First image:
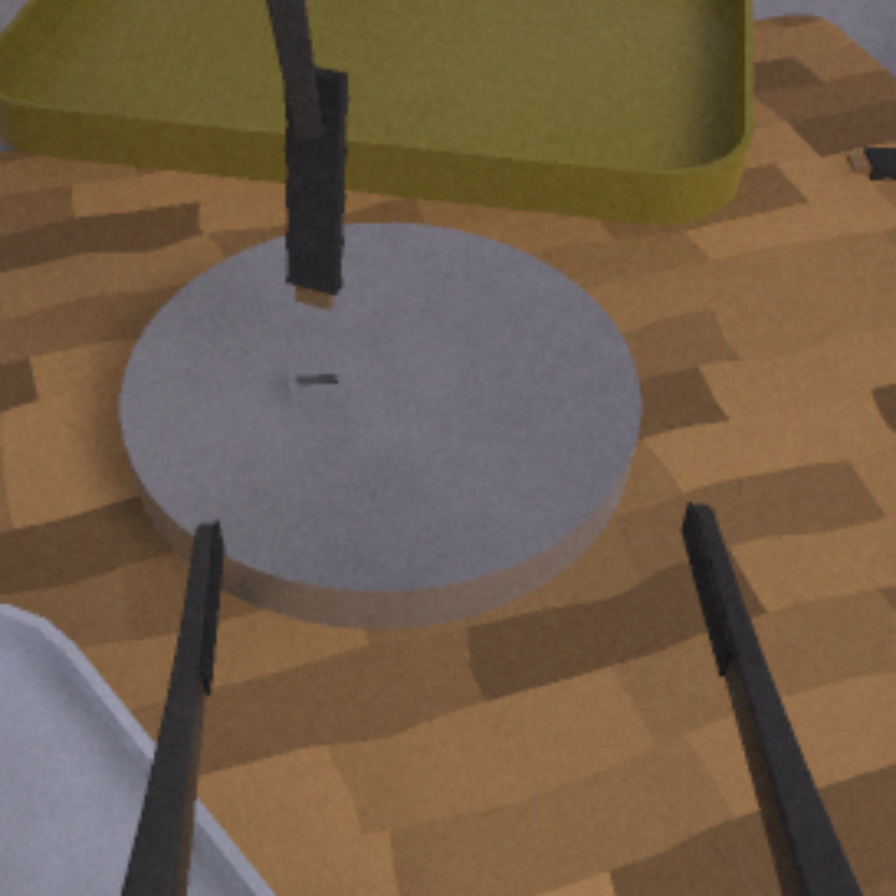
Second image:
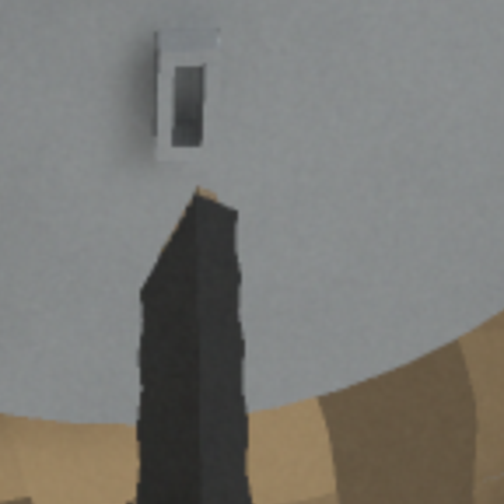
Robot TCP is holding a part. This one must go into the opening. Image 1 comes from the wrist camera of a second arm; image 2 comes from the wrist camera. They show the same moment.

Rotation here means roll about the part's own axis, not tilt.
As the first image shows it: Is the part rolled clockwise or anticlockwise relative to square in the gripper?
Clockwise
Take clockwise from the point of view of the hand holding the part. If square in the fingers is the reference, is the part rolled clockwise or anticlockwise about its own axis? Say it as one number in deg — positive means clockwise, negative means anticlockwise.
26
